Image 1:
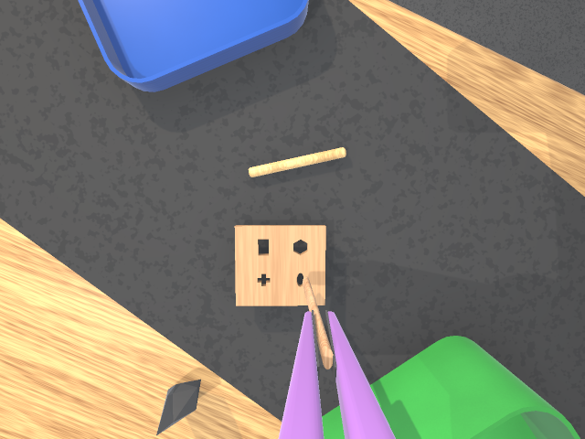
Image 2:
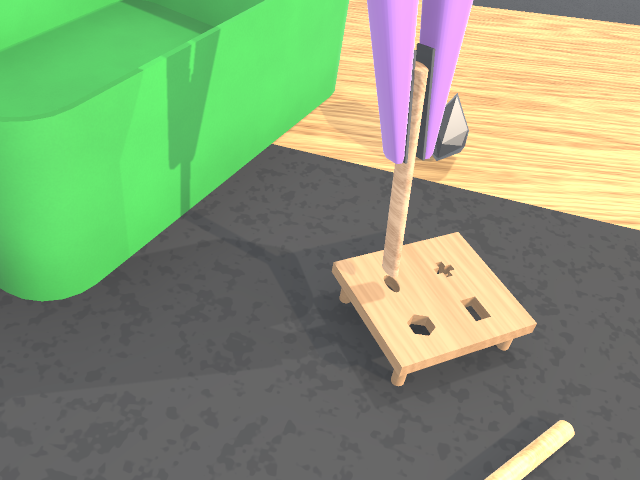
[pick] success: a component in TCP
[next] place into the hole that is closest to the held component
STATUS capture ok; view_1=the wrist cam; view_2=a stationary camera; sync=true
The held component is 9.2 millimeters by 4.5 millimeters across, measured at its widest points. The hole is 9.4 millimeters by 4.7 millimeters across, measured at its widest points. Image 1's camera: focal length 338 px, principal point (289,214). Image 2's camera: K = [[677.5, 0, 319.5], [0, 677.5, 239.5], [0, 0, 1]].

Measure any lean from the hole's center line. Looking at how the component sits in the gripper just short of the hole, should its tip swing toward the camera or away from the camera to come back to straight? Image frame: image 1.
Its tip should swing 6° away from the camera.
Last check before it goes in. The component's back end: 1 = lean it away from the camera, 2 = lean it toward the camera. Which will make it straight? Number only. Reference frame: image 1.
2
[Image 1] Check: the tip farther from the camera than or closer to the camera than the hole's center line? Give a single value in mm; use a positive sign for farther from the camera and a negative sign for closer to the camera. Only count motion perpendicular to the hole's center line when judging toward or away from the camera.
-0.1
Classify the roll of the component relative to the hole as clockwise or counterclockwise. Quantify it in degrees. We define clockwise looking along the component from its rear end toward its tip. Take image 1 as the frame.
0 degrees
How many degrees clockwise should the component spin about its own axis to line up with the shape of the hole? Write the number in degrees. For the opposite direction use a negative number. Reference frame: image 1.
0
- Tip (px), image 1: (306,282)
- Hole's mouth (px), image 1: (300,280)
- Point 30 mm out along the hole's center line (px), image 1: (302,294)
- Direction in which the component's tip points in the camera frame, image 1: [-0.06, -0.18, 0.98]
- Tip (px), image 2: (390,269)
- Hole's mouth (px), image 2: (391,283)
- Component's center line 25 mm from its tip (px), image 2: (397,216)
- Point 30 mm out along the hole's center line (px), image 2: (408,224)
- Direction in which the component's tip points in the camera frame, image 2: [-0.04, 0.78, 0.62]
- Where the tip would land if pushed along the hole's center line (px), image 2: (385,286)
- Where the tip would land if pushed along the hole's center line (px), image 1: (305,279)
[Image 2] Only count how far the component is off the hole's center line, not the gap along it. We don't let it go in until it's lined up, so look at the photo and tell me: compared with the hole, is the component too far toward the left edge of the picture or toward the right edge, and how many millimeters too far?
Toward the left edge, 1.9 mm
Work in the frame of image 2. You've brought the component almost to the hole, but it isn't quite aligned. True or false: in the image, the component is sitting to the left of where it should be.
True
